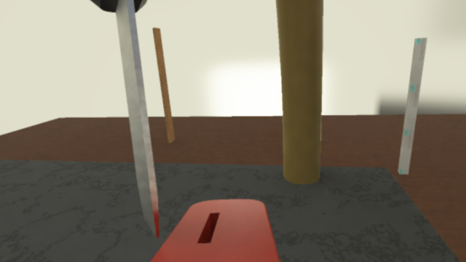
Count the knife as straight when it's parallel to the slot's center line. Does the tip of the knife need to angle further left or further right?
Further left
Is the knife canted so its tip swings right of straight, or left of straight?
Right
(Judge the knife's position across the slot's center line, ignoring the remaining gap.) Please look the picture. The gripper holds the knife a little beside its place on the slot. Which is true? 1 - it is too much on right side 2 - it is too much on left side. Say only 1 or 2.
2
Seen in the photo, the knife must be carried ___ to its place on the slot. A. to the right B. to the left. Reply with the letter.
A
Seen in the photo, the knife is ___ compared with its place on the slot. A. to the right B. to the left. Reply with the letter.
B
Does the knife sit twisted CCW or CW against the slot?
It sits twisted 30° CCW.
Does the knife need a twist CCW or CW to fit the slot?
It needs a 30° twist CW.
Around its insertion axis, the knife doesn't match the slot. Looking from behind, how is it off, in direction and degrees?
Counter-clockwise by 30°
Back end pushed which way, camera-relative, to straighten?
Away from the camera.
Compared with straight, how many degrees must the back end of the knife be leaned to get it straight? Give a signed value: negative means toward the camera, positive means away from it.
+2°
